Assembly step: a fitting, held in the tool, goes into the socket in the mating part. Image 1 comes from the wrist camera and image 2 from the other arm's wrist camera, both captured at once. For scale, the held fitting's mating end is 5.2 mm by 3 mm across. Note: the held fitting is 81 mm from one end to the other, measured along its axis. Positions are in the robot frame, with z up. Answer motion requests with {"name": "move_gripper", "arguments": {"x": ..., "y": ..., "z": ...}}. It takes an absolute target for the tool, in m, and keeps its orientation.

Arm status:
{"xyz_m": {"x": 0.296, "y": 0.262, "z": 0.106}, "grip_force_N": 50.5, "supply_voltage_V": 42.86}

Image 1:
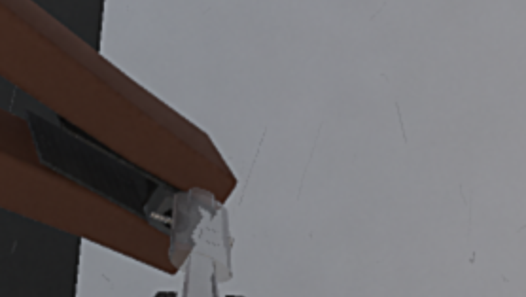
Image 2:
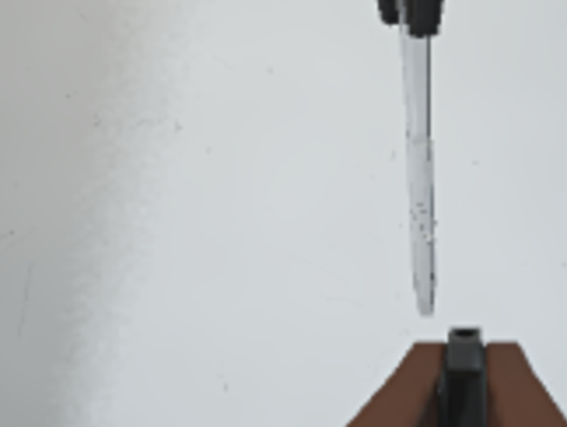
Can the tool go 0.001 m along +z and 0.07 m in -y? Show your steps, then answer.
Now at {"x": 0.296, "y": 0.262, "z": 0.106}
Move by {"x": 0.000, "y": -0.070, "z": 0.001}
x: 0.296 + 0.000 = 0.296
y: 0.262 - 0.070 = 0.192
z: 0.106 + 0.001 = 0.107
Final answer: {"name": "move_gripper", "arguments": {"x": 0.296, "y": 0.192, "z": 0.107}}
